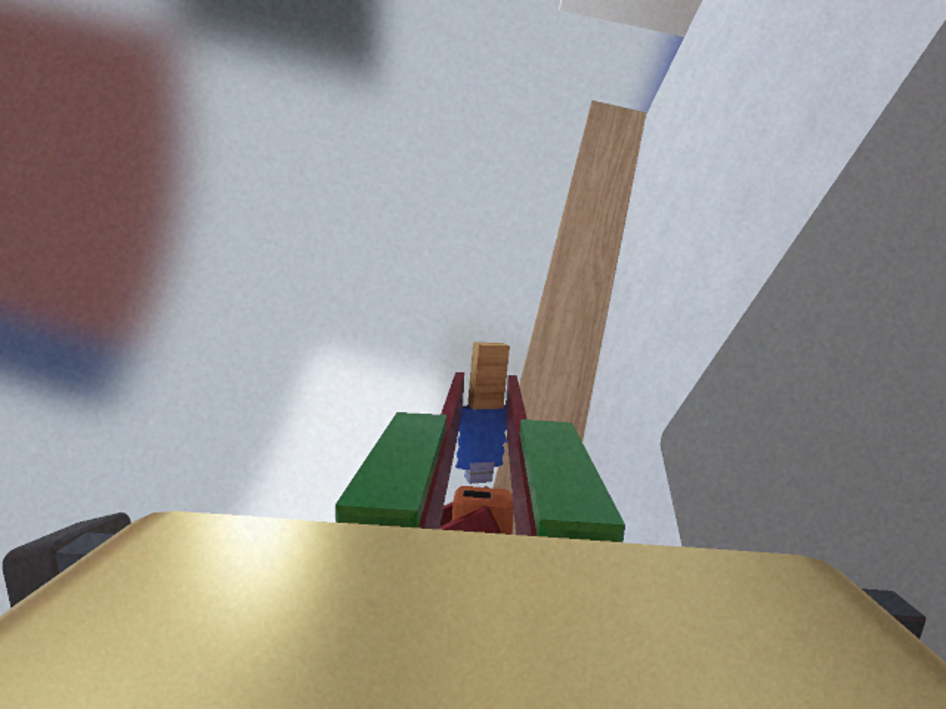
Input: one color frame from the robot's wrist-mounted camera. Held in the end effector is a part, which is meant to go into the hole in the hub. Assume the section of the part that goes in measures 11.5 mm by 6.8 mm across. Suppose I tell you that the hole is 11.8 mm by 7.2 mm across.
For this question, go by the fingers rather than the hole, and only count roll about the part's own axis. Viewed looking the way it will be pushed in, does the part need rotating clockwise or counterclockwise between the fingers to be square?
clockwise
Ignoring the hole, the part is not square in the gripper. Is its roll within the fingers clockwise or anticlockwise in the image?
Anticlockwise
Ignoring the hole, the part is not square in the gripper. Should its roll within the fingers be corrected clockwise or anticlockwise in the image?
Clockwise
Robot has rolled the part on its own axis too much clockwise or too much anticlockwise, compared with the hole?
anticlockwise
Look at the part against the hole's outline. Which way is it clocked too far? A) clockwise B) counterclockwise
B
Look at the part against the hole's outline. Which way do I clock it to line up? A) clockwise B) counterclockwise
A
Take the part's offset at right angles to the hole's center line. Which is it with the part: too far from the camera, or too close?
Too far from the camera, 3.4 mm.
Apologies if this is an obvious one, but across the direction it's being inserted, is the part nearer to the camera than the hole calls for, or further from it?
further
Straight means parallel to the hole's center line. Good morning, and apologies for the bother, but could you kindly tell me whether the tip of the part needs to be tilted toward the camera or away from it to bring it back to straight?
Toward
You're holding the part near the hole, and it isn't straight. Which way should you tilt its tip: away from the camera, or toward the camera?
toward
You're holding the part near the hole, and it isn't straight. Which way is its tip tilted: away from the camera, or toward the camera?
away
